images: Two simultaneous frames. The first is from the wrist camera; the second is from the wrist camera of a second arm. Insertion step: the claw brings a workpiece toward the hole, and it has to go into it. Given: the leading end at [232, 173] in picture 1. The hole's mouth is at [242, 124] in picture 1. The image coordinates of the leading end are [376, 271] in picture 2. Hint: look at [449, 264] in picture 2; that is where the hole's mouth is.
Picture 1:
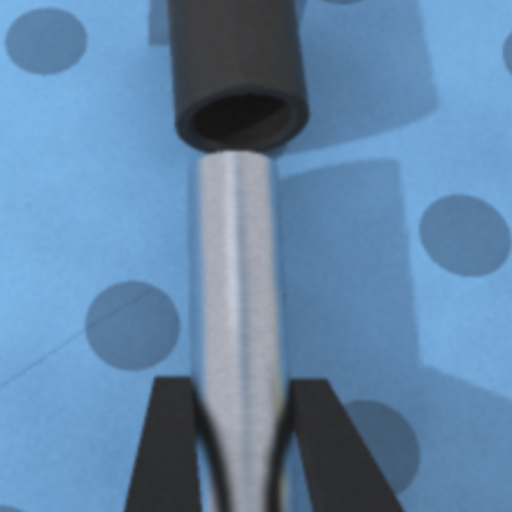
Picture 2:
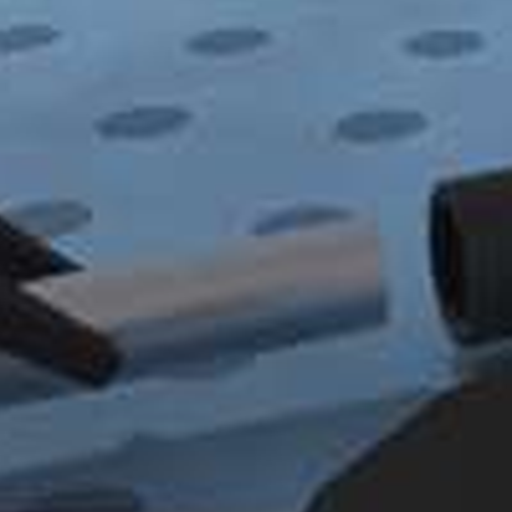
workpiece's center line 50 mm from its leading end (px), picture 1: [244, 507]
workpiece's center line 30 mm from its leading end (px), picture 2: [133, 321]
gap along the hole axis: 8.8 mm
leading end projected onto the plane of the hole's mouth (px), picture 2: [443, 257]
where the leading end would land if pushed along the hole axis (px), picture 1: [227, 124]
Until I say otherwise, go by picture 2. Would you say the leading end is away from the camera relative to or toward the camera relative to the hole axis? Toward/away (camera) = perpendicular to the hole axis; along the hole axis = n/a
away
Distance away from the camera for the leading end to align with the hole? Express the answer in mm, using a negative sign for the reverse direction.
-2.1
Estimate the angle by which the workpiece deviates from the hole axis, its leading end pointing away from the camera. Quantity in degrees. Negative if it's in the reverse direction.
-2.7
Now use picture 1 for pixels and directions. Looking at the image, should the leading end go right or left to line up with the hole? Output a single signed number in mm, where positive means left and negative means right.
-2.3
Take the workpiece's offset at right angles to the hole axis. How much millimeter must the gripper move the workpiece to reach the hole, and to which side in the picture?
2.3 mm to the right
